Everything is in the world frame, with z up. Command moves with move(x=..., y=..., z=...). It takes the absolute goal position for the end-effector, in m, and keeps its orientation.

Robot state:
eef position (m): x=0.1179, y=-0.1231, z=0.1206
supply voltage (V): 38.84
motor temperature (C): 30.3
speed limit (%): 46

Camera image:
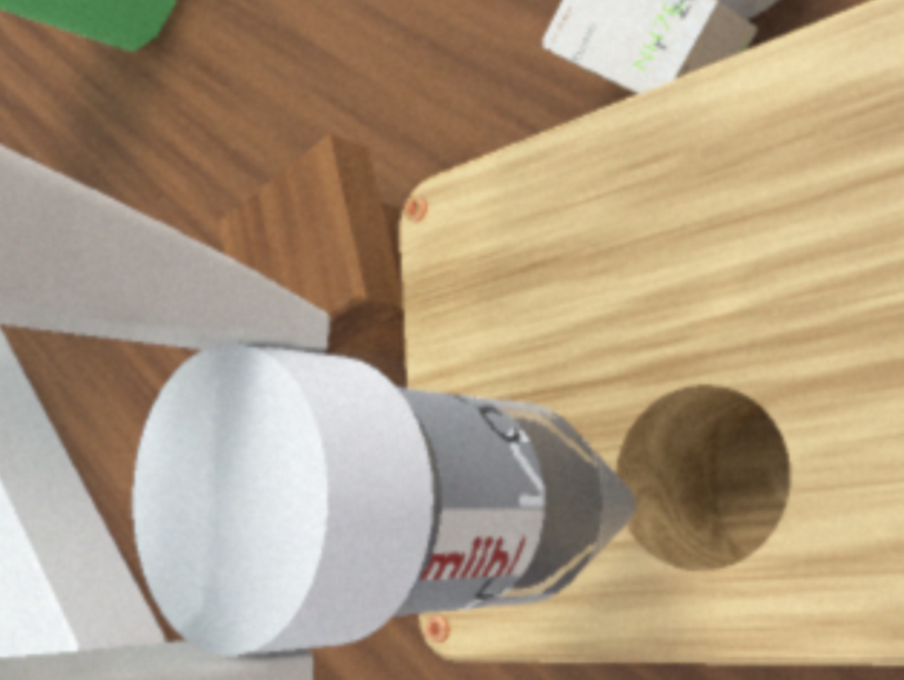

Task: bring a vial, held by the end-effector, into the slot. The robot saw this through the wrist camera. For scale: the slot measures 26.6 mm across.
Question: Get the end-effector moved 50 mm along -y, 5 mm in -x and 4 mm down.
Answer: move(x=0.1129, y=-0.1731, z=0.1166)

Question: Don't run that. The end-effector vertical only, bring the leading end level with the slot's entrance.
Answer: move(x=0.1179, y=-0.1231, z=0.1104)
